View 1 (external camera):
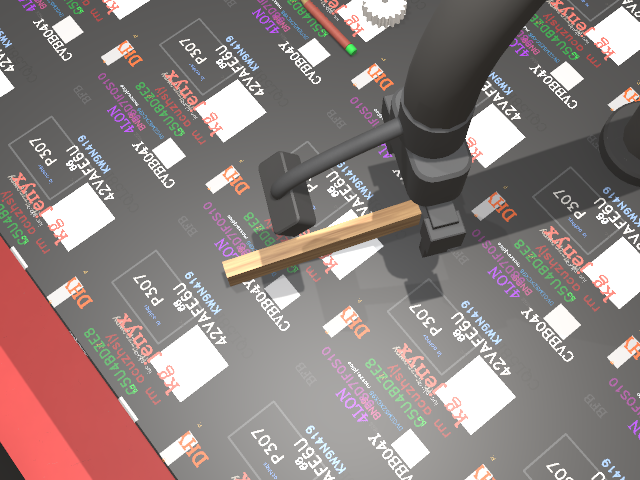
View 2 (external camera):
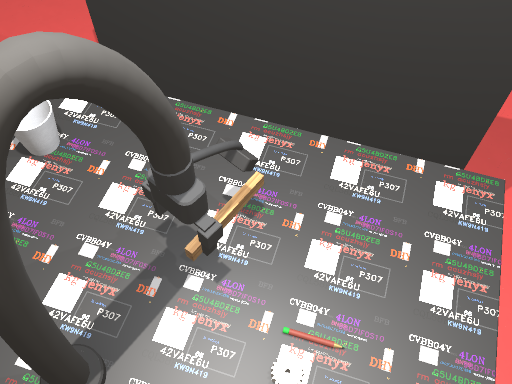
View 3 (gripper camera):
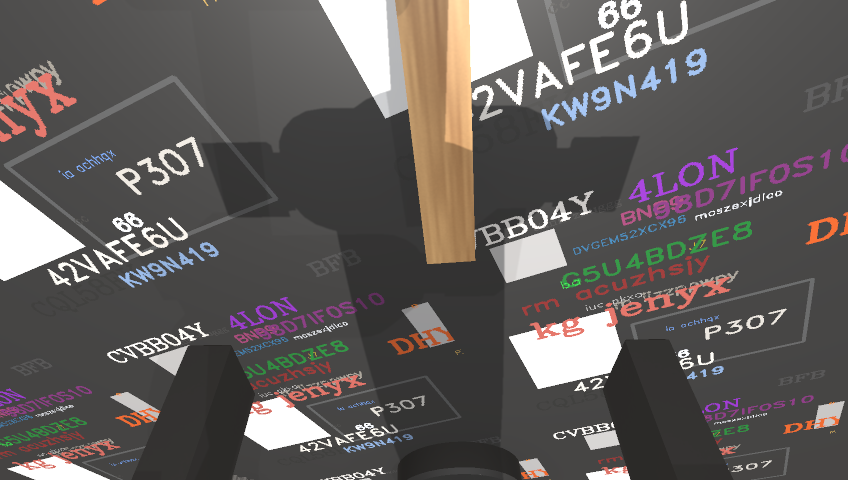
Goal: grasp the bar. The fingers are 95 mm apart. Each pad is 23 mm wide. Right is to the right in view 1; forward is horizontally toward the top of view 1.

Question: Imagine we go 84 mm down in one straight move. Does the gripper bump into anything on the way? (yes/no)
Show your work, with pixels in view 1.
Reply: Path of the gripper's tip: [415, 197] to [407, 229]
Height above the table: 76 mm to -8 mm
After 77 mm, a finger hits the table at [404, 181].
Answer: yes
